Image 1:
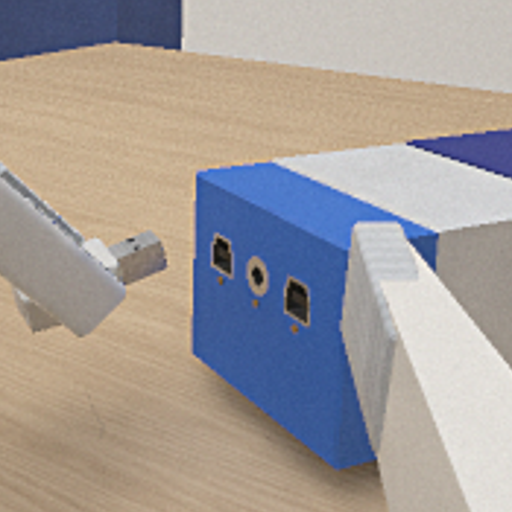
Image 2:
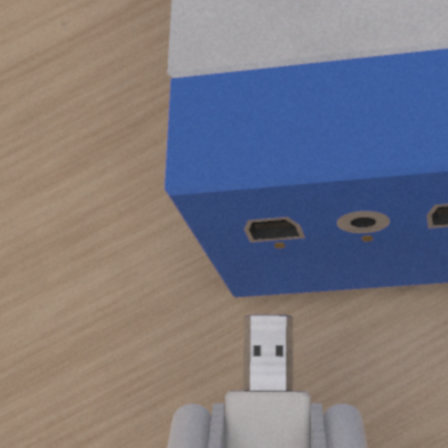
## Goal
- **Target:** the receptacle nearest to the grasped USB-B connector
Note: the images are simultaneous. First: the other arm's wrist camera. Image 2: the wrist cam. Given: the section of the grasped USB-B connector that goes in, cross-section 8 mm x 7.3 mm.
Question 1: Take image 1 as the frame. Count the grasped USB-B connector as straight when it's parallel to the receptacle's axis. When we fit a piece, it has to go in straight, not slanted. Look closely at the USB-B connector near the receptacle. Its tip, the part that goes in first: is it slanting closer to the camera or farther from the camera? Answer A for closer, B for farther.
A
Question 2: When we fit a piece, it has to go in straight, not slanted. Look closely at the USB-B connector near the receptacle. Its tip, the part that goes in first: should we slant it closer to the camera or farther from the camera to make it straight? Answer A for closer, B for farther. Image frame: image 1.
B
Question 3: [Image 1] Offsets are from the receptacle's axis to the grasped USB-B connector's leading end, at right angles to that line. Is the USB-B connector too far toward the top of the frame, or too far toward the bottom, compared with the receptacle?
Too far toward the top
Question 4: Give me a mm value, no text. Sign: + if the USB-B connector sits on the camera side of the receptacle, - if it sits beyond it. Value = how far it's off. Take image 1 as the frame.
2
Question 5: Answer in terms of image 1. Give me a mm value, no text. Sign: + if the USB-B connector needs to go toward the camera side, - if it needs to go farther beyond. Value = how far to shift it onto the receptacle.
-2
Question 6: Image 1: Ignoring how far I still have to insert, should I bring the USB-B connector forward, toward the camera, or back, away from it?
I should bring it back.
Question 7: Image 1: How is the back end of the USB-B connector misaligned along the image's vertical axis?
Tilted down
